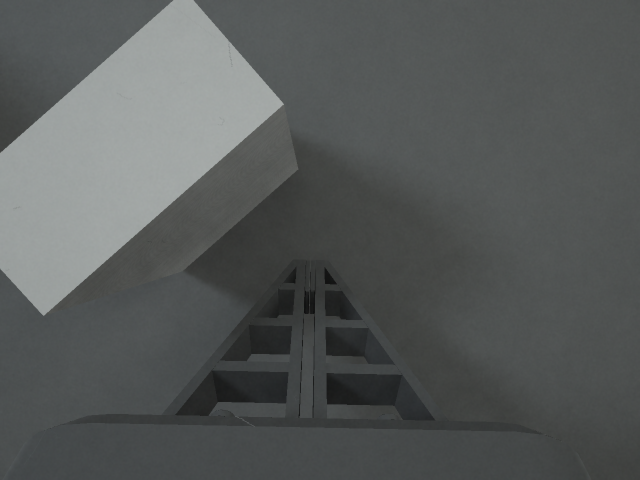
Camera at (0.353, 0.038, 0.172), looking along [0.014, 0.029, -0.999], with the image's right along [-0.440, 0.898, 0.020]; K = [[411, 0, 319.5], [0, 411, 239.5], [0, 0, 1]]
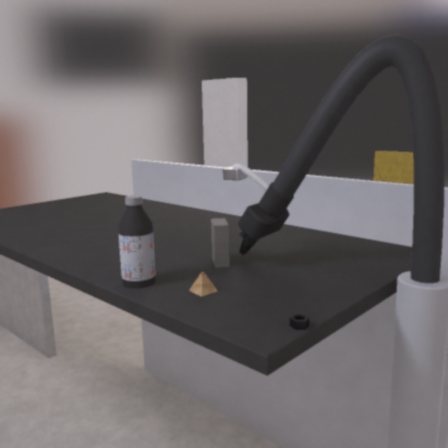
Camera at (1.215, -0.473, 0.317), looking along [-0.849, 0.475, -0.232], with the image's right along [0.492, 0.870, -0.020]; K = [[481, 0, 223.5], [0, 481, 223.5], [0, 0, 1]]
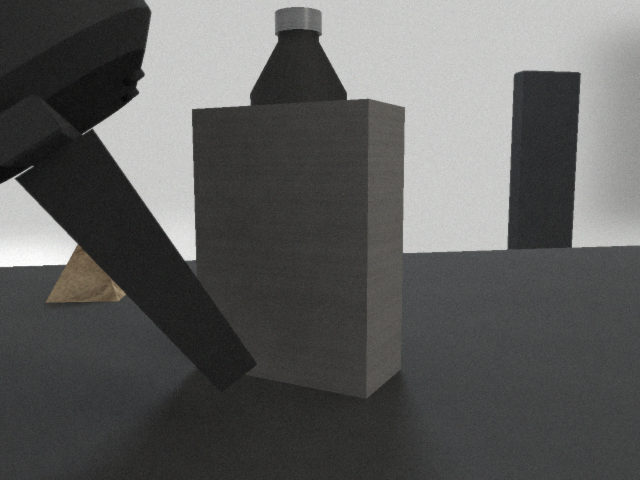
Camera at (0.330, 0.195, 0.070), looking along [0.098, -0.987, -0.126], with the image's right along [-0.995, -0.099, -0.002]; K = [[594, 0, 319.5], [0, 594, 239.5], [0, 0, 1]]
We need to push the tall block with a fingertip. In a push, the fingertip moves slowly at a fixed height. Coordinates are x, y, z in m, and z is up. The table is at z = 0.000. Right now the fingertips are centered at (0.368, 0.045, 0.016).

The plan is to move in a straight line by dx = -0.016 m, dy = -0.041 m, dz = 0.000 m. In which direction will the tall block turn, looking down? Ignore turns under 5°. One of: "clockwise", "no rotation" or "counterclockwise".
counterclockwise

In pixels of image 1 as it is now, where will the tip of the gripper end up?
(230, 186)
